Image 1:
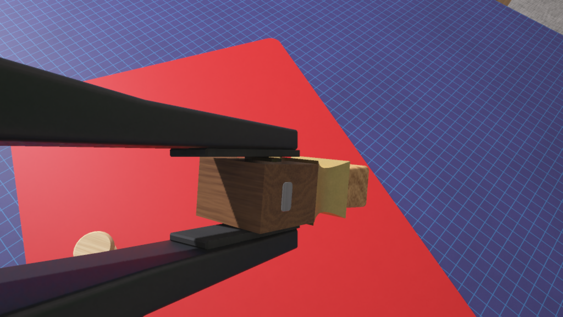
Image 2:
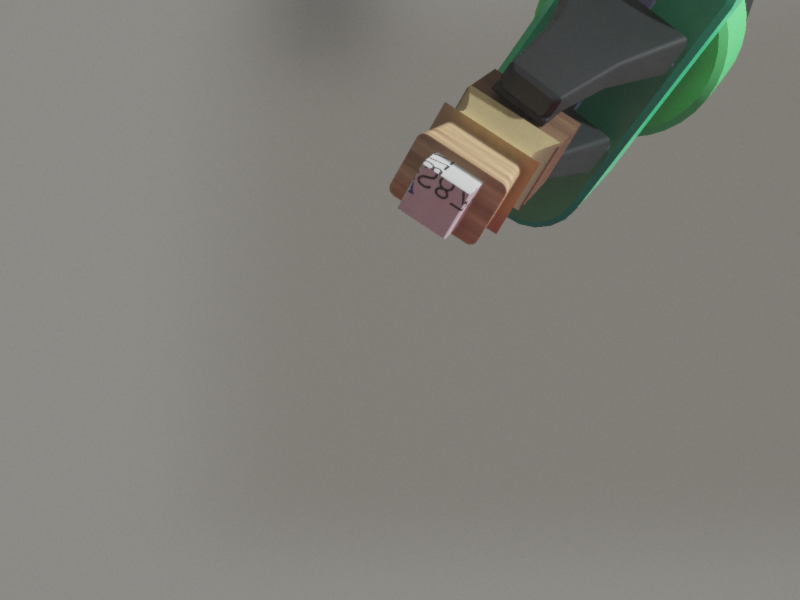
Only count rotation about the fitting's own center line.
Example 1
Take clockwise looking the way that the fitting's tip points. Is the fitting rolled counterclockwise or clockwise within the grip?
Clockwise

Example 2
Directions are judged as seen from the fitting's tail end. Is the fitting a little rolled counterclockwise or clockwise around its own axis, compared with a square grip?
Clockwise

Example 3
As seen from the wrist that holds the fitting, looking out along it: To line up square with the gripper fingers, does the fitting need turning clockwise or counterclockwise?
Counterclockwise

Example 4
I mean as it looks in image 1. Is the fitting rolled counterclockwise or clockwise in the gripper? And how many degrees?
Clockwise, 5°
